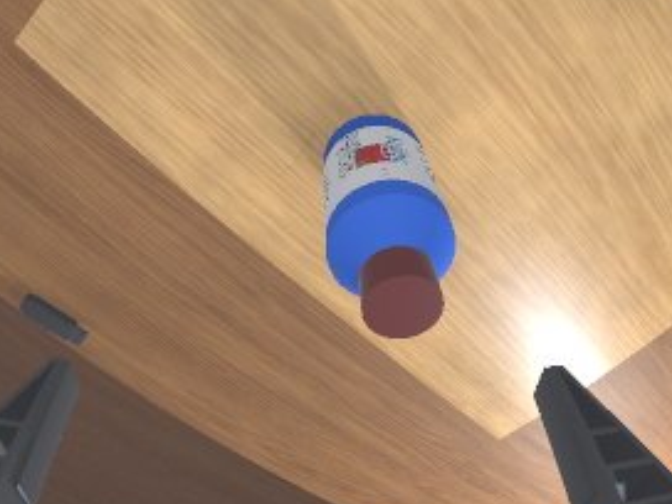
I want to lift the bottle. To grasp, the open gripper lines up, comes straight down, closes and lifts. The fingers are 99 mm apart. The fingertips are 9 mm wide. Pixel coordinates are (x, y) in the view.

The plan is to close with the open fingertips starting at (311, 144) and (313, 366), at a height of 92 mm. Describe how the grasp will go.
The fingers miss it, and close on air.
